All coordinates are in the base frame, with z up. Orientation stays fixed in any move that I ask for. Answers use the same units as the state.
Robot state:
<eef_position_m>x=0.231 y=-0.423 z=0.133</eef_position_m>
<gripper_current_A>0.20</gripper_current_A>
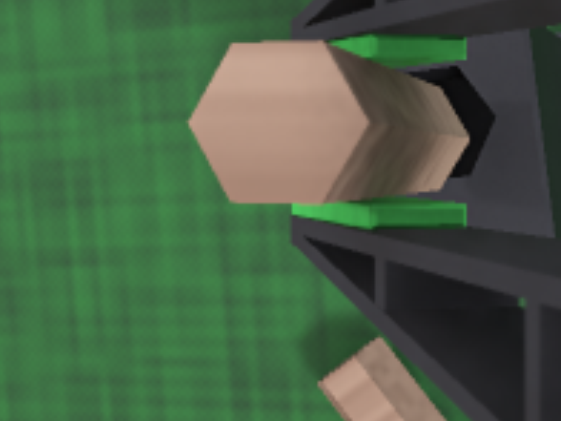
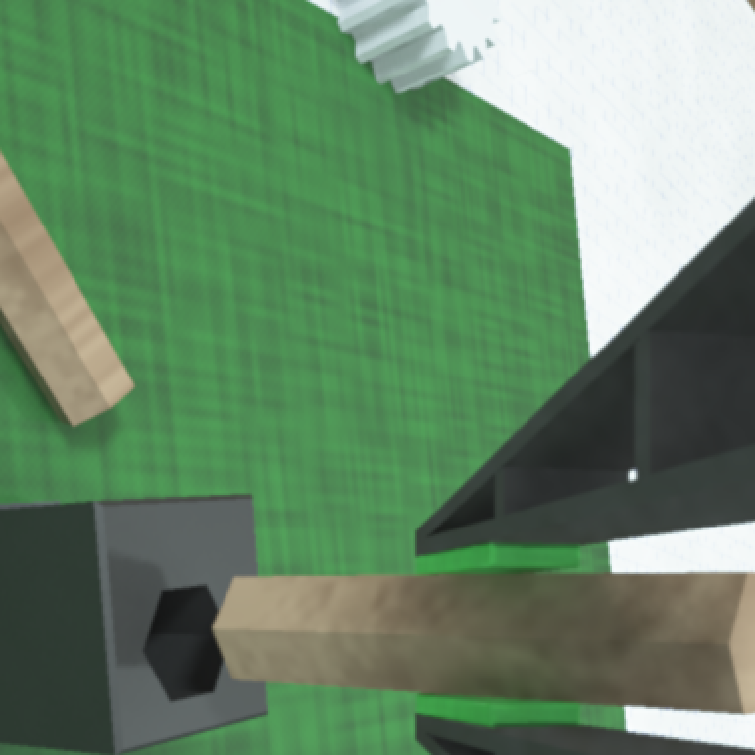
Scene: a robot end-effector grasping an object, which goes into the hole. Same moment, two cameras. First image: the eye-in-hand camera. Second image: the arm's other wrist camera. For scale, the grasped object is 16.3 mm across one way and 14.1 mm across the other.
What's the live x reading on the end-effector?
0.231 m
